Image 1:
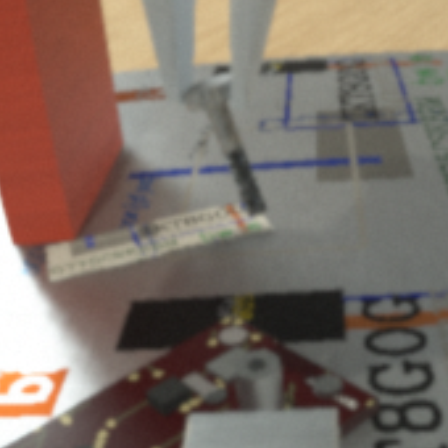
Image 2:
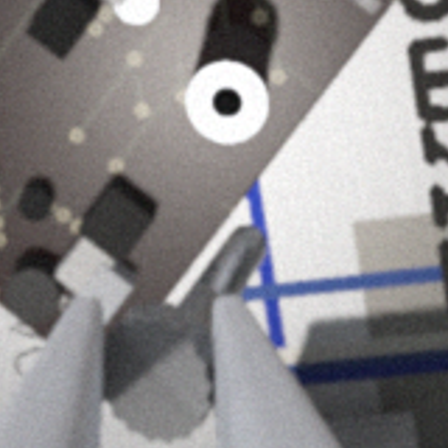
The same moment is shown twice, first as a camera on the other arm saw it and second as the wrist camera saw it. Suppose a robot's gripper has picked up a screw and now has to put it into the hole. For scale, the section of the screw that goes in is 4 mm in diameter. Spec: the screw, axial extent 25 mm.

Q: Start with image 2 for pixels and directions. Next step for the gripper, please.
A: Swing the screw's back end 15 deg right, pivoting on its tip. Move the screw 4.2 mm left and 0.6 mm toward the camera. Then slide it straight in.
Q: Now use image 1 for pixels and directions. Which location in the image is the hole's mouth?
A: (256, 364)
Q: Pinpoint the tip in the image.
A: (257, 212)
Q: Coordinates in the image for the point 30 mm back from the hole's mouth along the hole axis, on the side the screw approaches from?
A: (240, 236)
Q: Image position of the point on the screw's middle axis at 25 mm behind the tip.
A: (208, 86)
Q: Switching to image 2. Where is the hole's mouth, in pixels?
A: (227, 102)
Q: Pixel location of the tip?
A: (249, 242)
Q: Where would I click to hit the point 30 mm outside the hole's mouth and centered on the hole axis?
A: (210, 205)
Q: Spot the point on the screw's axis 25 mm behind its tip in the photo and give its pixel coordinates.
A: (154, 378)
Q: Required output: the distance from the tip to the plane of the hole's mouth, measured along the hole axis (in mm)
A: 35.6 mm
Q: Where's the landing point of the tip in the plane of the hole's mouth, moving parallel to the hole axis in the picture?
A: (260, 112)
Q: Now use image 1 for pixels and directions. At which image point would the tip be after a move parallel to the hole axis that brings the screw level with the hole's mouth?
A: (274, 368)
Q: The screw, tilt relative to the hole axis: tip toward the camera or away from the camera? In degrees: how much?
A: Toward, 4 deg
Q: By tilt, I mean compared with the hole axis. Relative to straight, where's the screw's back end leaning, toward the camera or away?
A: It's leaning away from the camera.
